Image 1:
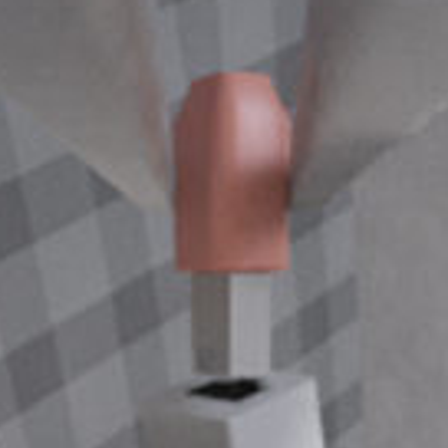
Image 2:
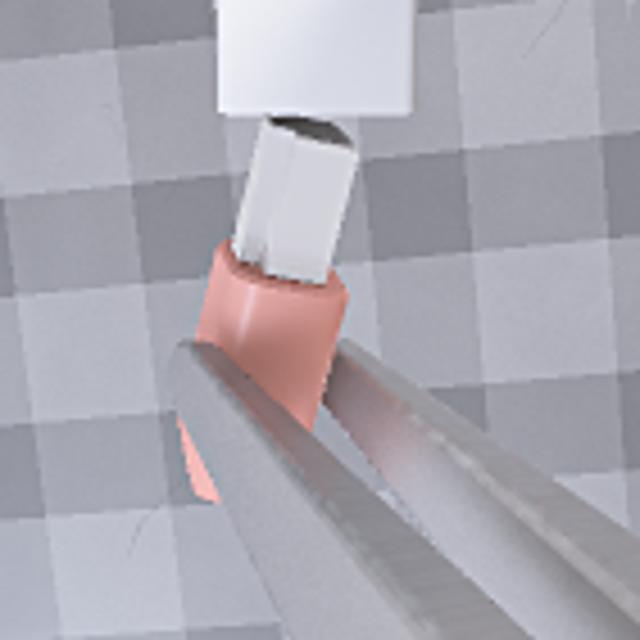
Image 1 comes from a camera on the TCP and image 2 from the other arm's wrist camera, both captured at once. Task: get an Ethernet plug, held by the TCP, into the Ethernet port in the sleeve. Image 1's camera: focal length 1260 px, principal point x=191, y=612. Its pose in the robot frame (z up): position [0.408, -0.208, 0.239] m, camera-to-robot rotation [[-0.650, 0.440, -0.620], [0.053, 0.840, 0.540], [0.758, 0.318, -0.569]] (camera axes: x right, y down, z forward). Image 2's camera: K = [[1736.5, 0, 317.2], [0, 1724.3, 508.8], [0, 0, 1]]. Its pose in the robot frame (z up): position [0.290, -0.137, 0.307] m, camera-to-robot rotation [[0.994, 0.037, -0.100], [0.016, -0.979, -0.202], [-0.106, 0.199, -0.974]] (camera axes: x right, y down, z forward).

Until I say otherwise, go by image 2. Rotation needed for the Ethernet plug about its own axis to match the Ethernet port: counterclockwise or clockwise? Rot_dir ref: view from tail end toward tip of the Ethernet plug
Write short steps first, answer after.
Across its tip, its midline runs from x=278, y=121 to x=358, y=138
Matched to the Ethernet port, that would run from x=277, y=119 to x=359, y=140
So it's rolled about 12° clockwise
Final answer: Counterclockwise
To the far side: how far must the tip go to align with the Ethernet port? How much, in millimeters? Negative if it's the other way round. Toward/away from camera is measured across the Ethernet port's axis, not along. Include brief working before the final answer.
Image 2: tip at x=318, y=129, Ethernet port at x=317, y=101
Image 1: tip at x=229, y=374, Ethernet port at x=226, y=390
Let g be the gap along the axis, d the offset away from image 2's camera, and s the offset to the right in image 2
s ≈ 0.1 mm
In image 2 it looks 2.9 mm out along the axis: 0.99 g - 0.12 d = 2.9
In image 1 it looks 1.0 mm across the axis (right is positive): -0.66 d - 0.75 s = 1.0
Solving: g = 2.7 mm, d = -1.6 mm
Final answer: 1.6
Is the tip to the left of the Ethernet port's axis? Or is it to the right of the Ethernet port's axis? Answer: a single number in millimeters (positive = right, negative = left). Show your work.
Tip at x=318, y=129, Ethernet port at x=317, y=101
Gap along the axis ≈ 2.7 mm
Pushed straight in, it lands at x=318, y=103
Its miss has a component of 0.9 px right
Scale that way ≈ 9.6 px/mm
Offset = 0.9 / 9.6 = 0.1 mm
Final answer: 0.1
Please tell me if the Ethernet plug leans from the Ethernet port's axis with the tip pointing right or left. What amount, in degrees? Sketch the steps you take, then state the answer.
Tip at x=318, y=129
20 mm back along its center line: x=272, y=308
If it were straight, that would be at x=318, y=316
The difference has a component of 45.8 px left
At about 9.22 px/mm, that's 45.8 / 9.22 = 5.0 mm
Its tail end leans asin(5.0 / 20) = 14° that way, so its tip points right
Final answer: Right, 14°
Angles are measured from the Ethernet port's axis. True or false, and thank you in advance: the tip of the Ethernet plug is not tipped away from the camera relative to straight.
True
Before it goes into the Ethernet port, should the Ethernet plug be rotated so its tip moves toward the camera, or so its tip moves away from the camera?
It should be rotated so its tip moves away from the camera.
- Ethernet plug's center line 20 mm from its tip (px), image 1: x=229, y=236
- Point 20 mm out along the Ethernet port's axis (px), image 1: x=205, y=259
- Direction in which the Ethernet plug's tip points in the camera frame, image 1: [0.01, 0.96, 0.27]
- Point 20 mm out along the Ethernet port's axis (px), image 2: x=317, y=288
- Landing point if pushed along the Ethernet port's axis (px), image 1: x=232, y=392
